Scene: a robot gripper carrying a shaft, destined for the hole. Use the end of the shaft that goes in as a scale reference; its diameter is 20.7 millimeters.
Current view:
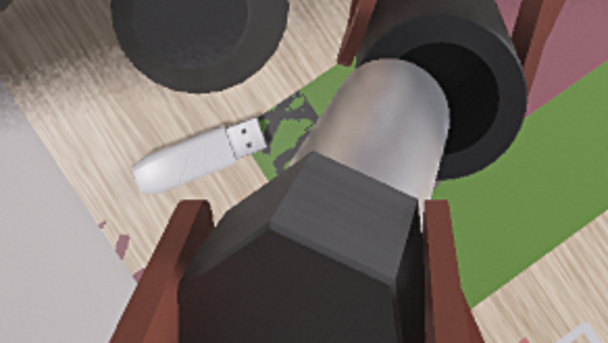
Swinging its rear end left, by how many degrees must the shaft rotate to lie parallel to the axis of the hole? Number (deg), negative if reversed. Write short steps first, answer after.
Leading end at (392, 112)
50 mm back along its center line: (335, 241)
If it were straight, that would be at (392, 260)
The difference has a component of 55.3 px left
At about 7.85 px/mm, that's 55.3 / 7.85 = 7.0 mm
Its rear end leans asin(7.0 / 50) = 8° that way, so its leading end points right
Answer: -8
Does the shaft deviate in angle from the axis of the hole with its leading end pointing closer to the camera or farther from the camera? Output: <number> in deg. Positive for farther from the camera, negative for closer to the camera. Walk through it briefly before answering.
Leading end at (392, 112)
50 mm back along its center line: (335, 241)
If it were straight, that would be at (392, 260)
The difference has a component of 19.9 px closer to the camera
At about 7.27 px/mm, that's 19.9 / 7.27 = 2.7 mm
Its rear end leans asin(2.7 / 50) = 3° that way, so its leading end points farther from the camera
Answer: 3
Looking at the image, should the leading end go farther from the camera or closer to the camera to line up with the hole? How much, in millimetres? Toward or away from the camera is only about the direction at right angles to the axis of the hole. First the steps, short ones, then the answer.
Leading end at (392, 112), hole at (440, 99)
Gap along the axis ≈ 7.6 mm
Pushed straight in, it lands at (392, 97)
Its miss has a component of 5.0 px closer to the camera
Scale that way ≈ 5.14 px/mm
Offset = 5.0 / 5.14 = 1.0 mm
Answer: 1.0 mm farther
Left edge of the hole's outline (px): (380, 103)
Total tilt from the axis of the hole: 9 deg
